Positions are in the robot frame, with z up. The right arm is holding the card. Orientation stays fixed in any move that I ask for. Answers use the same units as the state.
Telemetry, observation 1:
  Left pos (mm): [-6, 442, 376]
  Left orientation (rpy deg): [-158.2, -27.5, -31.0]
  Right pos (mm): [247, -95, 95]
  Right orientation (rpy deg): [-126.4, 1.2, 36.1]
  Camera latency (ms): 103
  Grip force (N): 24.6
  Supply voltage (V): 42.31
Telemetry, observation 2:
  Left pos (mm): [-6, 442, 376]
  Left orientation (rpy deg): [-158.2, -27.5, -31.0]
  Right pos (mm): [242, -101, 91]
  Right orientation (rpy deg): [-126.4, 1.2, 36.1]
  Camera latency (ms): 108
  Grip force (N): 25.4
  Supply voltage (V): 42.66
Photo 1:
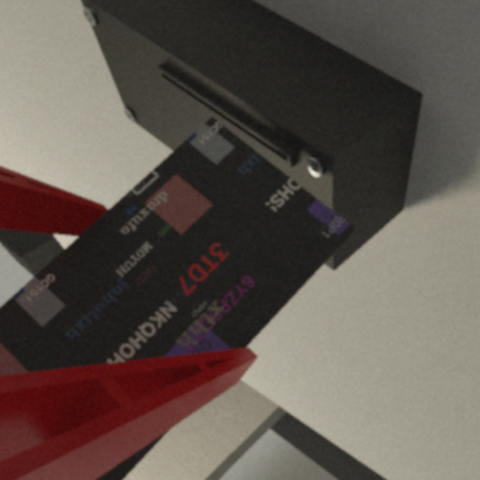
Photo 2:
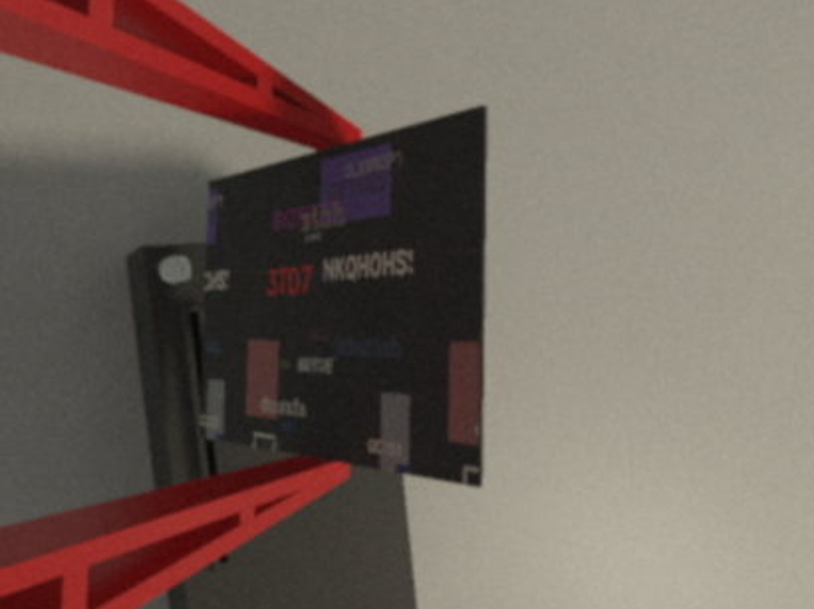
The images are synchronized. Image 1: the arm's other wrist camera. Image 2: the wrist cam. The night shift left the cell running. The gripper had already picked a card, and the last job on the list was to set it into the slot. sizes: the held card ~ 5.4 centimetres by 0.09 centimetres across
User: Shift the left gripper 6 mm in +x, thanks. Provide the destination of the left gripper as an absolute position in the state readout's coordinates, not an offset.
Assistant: [0, 442, 376]
